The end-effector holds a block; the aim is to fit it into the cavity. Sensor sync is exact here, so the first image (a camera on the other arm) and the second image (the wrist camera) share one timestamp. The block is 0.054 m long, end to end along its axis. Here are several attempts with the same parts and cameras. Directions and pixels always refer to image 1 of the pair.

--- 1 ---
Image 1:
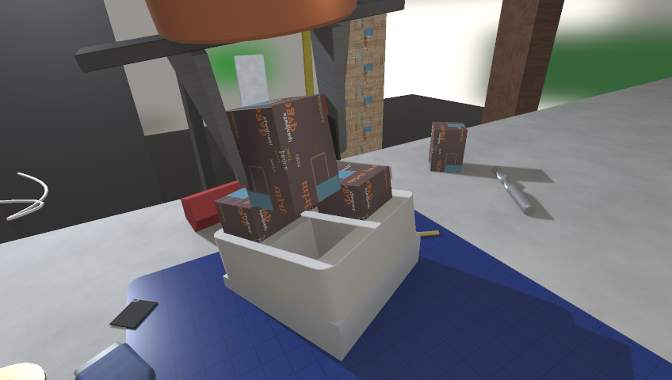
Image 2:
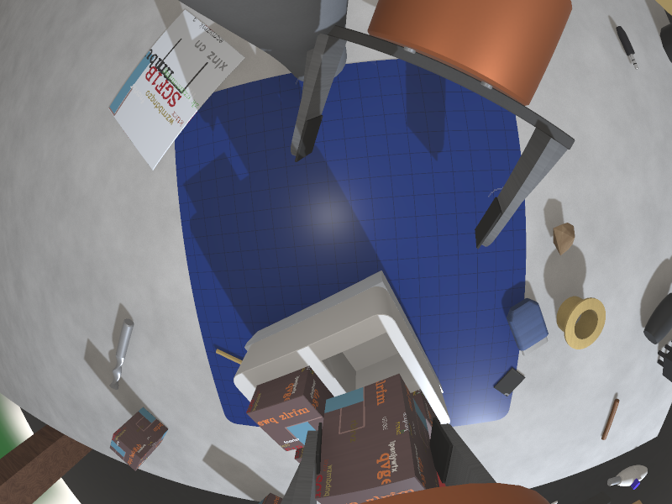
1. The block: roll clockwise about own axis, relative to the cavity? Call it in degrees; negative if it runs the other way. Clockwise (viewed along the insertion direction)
2
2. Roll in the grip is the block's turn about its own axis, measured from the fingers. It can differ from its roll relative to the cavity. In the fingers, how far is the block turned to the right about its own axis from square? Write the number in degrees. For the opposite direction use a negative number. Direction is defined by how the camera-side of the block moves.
28
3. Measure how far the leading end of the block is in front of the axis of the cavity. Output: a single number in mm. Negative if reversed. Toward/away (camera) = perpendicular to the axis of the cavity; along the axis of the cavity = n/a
-5
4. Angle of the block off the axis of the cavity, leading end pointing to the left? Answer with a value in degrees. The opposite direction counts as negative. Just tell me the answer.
0
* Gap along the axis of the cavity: 24 mm

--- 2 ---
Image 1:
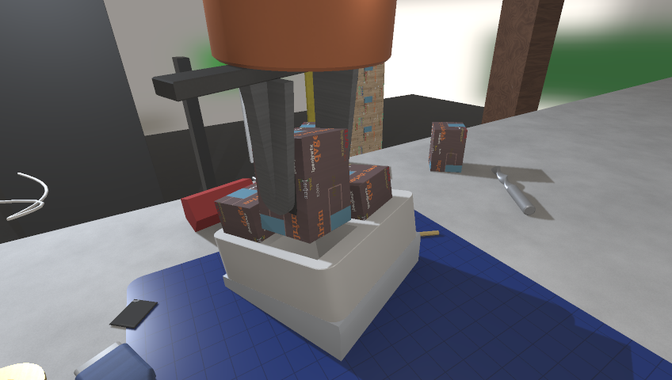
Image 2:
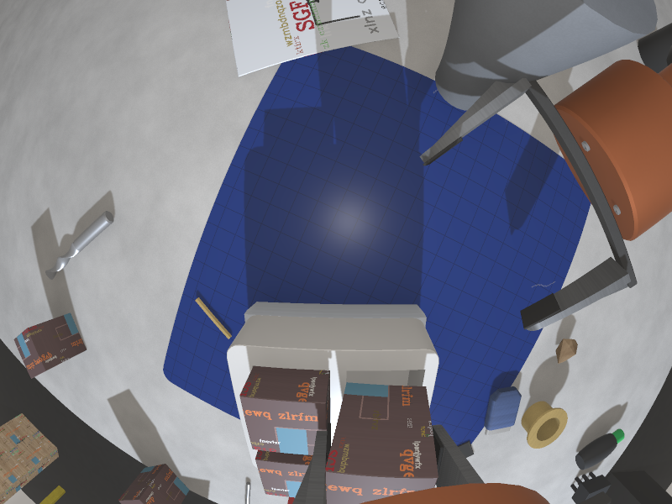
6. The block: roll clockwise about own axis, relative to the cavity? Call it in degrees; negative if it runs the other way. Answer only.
0
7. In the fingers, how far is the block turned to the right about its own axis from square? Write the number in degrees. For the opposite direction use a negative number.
0
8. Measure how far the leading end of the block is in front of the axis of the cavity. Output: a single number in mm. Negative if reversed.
-3
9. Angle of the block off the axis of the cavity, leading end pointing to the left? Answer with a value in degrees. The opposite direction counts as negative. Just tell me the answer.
7
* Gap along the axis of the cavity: 7 mm

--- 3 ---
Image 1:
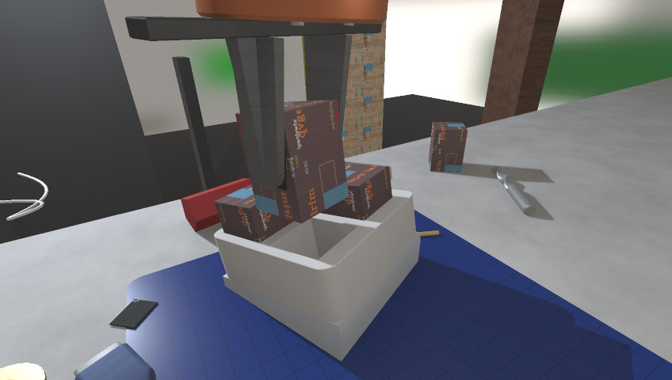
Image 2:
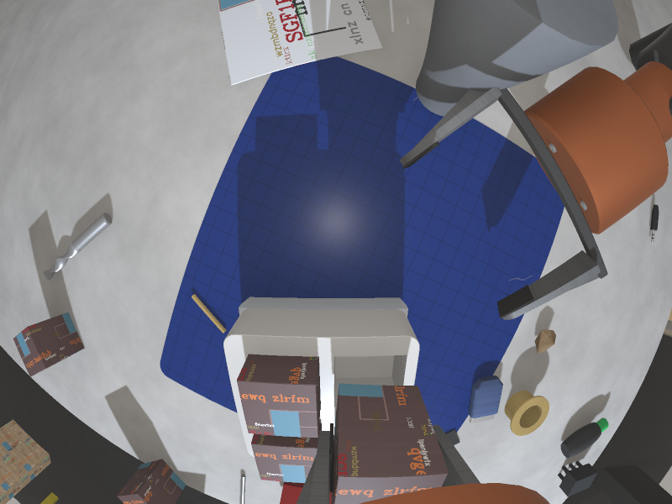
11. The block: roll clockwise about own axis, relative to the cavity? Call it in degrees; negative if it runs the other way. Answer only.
4
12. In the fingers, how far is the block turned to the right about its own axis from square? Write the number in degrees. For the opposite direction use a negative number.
-4
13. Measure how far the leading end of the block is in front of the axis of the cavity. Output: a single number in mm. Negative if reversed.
-1
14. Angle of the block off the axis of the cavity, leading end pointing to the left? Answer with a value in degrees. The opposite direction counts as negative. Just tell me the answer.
2
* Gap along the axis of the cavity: 21 mm

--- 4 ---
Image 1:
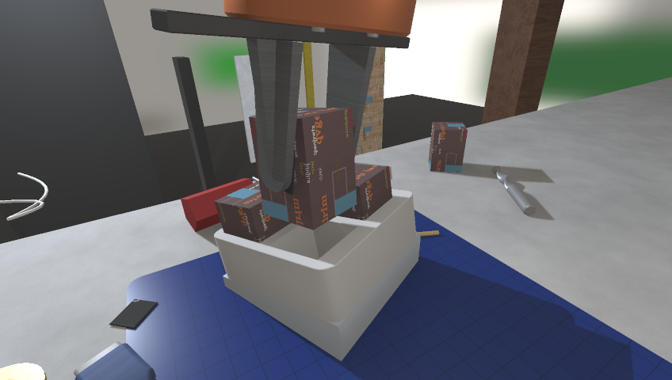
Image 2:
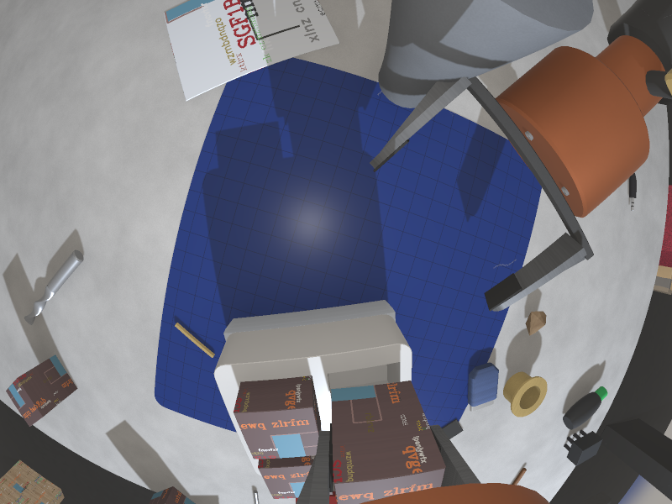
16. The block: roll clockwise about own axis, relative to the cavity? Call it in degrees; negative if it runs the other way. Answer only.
2
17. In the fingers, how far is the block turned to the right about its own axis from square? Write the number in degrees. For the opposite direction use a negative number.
5
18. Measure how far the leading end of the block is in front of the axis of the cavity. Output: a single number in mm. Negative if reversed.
2
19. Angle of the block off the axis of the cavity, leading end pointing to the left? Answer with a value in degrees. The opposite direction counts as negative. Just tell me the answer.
5
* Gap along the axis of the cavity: 18 mm
